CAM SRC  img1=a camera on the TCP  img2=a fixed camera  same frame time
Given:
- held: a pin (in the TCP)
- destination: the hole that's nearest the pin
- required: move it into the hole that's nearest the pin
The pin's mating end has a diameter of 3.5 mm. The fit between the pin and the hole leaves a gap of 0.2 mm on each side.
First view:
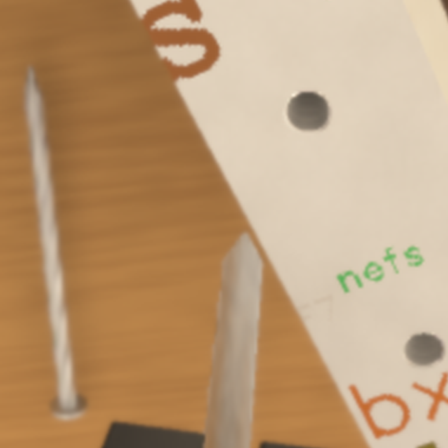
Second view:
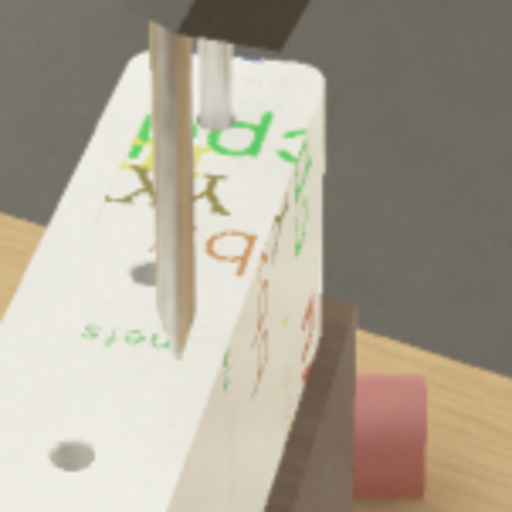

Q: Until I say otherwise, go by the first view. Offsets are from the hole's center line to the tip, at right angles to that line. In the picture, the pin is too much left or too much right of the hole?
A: Too much left
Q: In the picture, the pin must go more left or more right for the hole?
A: More right
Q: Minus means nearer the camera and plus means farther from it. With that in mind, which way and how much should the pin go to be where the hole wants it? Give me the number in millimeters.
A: -9.0 mm
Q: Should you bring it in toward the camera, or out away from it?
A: In toward the camera
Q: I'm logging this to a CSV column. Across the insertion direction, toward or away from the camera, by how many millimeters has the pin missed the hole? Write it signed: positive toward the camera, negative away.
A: -9.0
